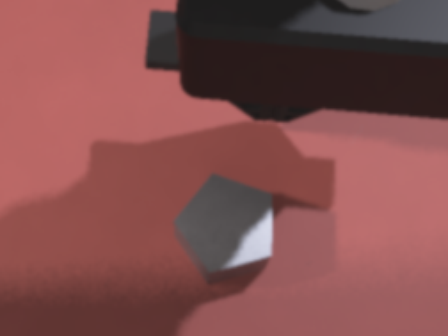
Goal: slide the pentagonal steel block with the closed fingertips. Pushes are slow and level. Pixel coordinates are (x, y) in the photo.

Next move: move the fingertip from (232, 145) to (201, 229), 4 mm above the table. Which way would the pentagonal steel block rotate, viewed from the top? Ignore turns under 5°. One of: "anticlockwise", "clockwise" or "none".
anticlockwise
